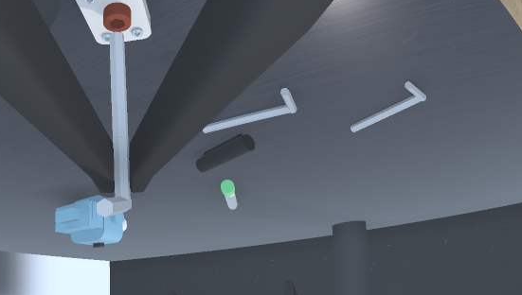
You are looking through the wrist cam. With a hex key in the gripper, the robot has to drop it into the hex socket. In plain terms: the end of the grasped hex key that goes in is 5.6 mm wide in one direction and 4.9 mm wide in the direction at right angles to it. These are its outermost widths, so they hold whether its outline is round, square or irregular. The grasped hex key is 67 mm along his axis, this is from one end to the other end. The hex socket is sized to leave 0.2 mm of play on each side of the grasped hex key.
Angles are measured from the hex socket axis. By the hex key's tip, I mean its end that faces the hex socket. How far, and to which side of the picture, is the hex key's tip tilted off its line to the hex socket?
2° to the left
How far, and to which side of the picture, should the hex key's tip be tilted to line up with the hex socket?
2° to the right
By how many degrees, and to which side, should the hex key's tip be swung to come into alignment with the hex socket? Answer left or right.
2 degrees, right
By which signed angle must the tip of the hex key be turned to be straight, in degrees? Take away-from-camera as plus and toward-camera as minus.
+16°
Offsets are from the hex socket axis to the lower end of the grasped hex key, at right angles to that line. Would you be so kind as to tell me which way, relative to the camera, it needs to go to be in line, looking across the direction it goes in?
Toward the camera
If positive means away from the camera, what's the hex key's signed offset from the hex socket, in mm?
+2.3 mm
